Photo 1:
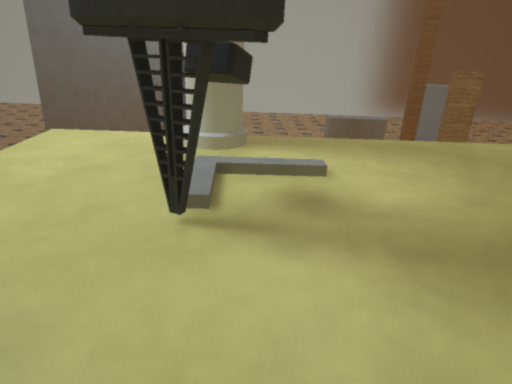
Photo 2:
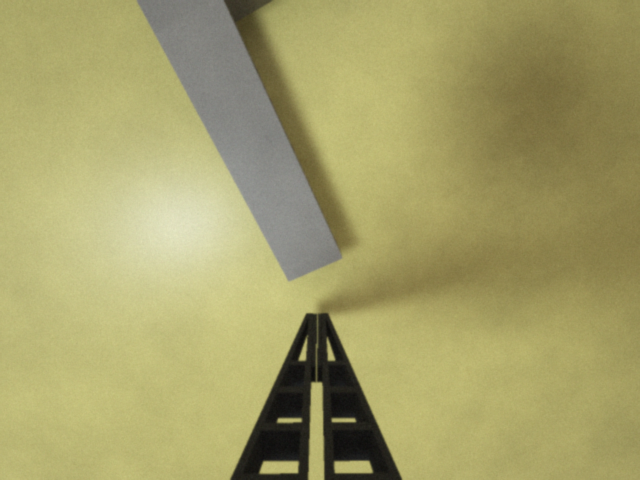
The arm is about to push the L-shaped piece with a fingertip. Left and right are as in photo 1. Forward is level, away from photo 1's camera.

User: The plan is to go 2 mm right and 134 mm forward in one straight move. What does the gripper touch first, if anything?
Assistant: The L-shaped piece
